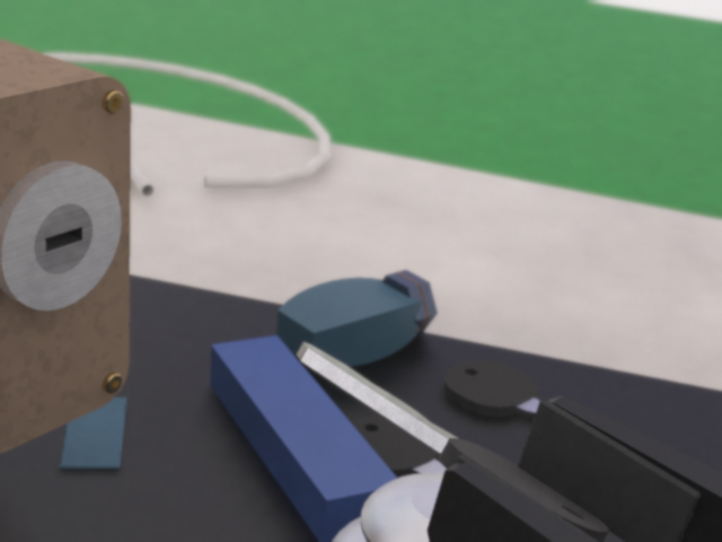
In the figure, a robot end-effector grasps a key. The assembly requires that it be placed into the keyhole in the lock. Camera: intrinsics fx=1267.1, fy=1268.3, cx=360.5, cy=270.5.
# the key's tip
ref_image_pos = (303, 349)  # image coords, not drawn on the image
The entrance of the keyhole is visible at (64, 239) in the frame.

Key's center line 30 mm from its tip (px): (443, 441)
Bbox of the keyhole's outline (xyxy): [45, 226, 82, 252]
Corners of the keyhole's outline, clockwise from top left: (45, 238), (82, 226), (82, 240), (45, 252)
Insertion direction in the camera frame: [-0.78, -0.31, 0.54]
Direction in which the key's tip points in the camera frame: [-0.76, -0.45, 0.48]
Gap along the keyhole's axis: 66 mm
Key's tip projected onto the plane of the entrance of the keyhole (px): (49, 232)
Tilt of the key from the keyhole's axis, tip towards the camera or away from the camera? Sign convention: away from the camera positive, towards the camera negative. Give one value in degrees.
-4.7
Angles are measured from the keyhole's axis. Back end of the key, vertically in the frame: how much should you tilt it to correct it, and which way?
7.5°, up
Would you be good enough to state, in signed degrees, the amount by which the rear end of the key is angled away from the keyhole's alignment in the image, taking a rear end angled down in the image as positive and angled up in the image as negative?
+7.5°
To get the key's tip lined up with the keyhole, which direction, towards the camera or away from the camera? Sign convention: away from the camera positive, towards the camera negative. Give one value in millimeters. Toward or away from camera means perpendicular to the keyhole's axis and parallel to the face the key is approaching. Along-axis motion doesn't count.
4
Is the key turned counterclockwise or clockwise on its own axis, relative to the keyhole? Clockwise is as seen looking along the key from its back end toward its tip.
Clockwise
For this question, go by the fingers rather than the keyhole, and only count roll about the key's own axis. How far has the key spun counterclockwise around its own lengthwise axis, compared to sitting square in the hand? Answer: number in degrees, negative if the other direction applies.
-30.9
